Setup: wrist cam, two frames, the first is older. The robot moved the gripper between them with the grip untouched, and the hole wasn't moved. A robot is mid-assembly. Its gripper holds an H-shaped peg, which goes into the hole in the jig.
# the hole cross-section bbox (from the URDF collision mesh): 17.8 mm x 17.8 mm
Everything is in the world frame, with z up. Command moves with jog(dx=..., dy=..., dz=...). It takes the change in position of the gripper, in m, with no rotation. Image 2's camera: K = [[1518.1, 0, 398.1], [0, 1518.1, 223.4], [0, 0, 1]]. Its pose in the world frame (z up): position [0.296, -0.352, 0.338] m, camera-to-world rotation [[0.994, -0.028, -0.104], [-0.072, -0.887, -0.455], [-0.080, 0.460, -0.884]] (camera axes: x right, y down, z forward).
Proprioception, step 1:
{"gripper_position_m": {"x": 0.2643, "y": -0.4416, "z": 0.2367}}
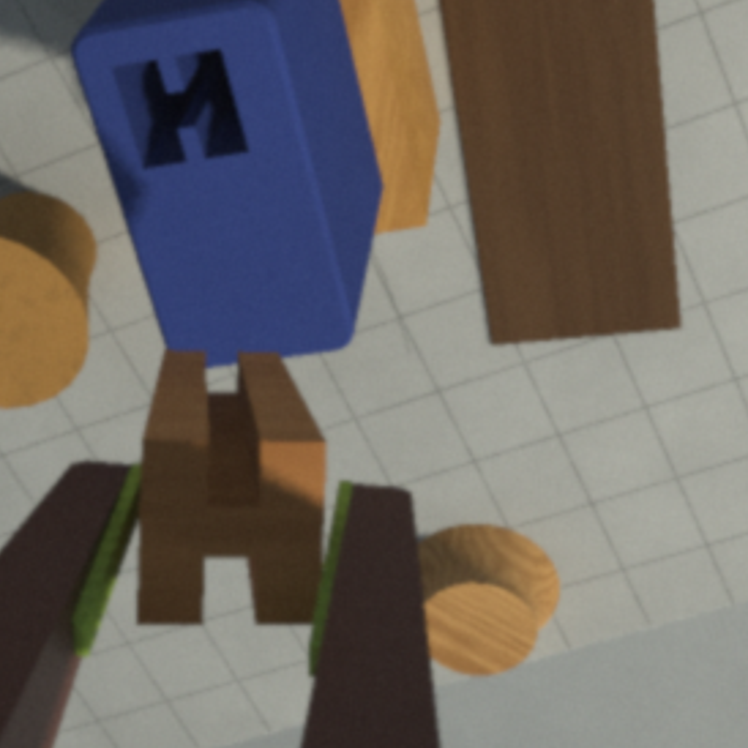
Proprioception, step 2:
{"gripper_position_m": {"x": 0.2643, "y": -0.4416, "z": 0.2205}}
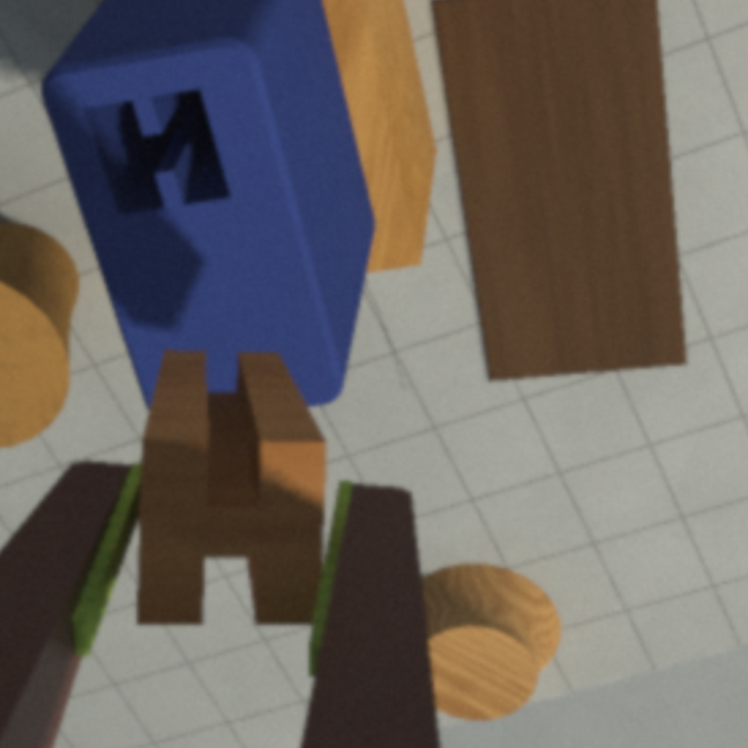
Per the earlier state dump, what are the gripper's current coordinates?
{"x": 0.2643, "y": -0.4416, "z": 0.2205}
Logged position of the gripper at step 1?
{"x": 0.2643, "y": -0.4416, "z": 0.2367}
